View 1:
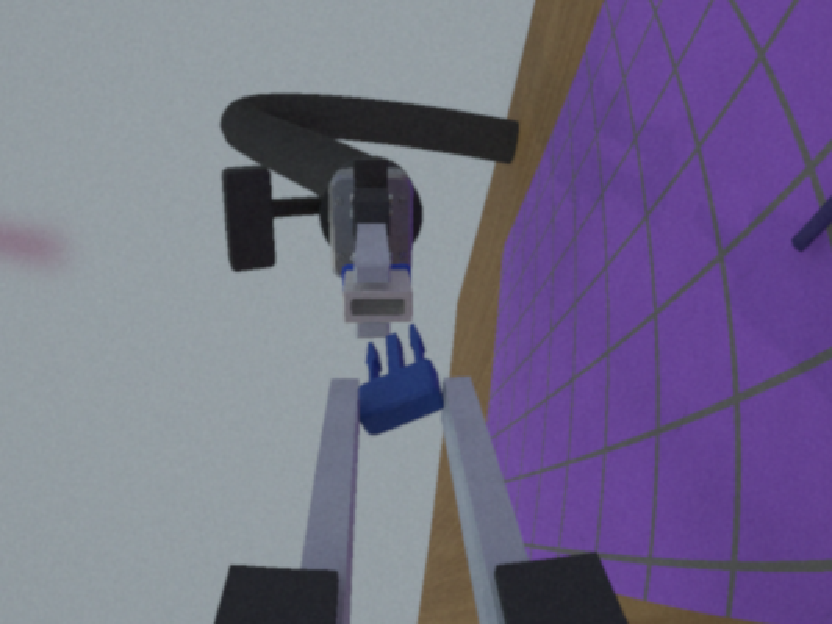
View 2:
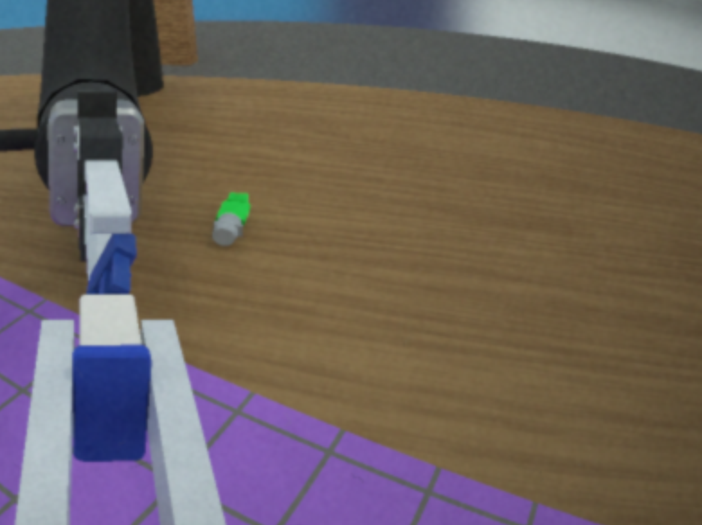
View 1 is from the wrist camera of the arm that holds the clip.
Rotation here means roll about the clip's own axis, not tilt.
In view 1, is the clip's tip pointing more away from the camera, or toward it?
Away
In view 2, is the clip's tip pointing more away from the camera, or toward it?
Toward
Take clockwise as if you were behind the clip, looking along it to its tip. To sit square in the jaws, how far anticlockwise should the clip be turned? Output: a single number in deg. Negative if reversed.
-25.4
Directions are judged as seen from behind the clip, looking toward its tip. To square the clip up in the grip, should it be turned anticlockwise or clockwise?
Clockwise
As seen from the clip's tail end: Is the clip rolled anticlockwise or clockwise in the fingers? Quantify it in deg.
Anticlockwise, 25.4 degrees
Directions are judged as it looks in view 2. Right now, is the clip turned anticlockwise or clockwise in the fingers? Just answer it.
Clockwise
